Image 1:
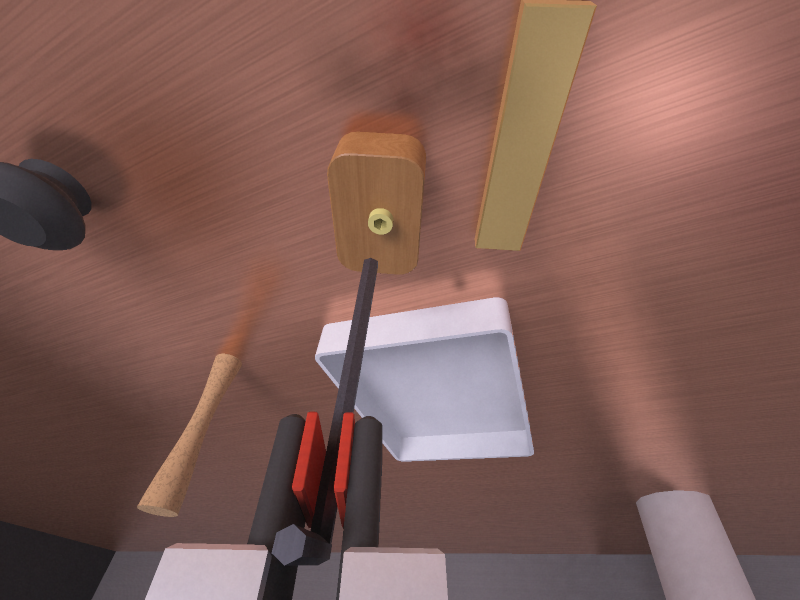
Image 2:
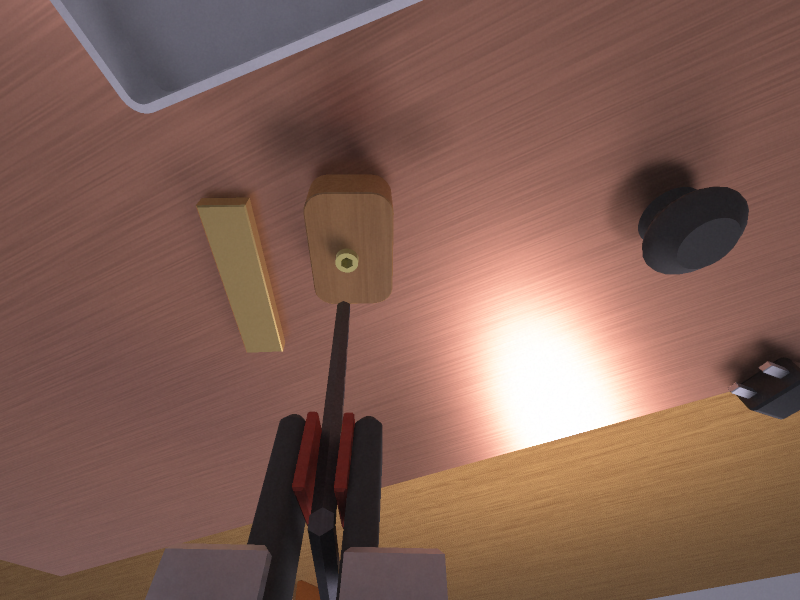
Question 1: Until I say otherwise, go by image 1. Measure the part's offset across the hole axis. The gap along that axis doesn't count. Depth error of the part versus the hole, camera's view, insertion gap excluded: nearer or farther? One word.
nearer
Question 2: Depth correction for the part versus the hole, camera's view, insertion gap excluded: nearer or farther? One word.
farther
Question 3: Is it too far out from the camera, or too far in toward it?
Too far in toward the camera, 2 mm.
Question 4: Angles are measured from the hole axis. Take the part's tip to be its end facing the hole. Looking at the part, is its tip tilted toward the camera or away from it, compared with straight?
toward
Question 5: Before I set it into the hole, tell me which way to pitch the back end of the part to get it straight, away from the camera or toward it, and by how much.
Toward the camera by 9°
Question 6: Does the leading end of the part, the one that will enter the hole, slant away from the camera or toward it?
toward
